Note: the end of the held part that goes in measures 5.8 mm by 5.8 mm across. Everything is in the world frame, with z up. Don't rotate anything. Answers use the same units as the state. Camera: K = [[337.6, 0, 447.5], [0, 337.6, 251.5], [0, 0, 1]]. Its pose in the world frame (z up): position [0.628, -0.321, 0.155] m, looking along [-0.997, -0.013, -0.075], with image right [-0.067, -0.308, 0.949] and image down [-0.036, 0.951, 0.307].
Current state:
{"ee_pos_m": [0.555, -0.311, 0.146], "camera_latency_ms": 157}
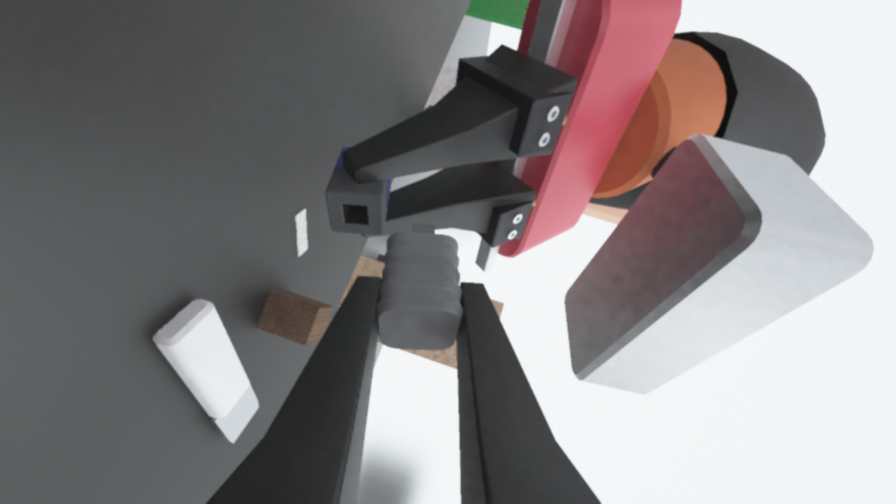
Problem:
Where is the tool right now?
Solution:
[0.555, -0.311, 0.146]
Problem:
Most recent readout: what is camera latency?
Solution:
157 ms
